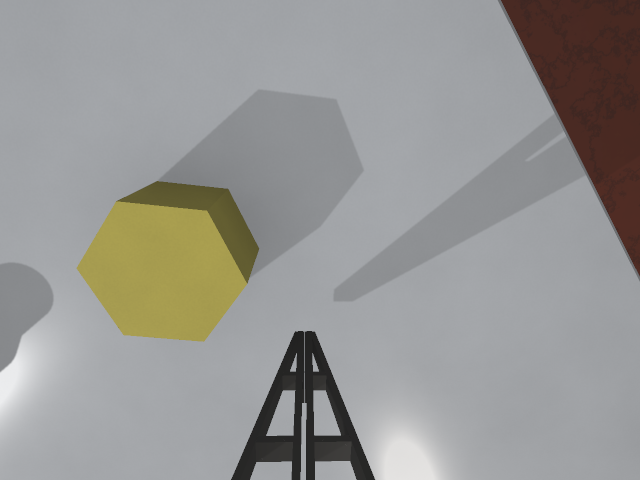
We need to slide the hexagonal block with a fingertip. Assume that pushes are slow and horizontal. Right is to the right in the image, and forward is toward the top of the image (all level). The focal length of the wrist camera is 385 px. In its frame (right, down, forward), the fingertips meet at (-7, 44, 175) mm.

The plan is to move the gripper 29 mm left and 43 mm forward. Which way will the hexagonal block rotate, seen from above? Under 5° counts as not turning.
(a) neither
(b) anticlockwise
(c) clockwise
b

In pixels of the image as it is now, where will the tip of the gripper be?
(234, 250)

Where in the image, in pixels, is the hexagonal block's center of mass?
(179, 257)

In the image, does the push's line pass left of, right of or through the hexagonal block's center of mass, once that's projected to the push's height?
Right of it
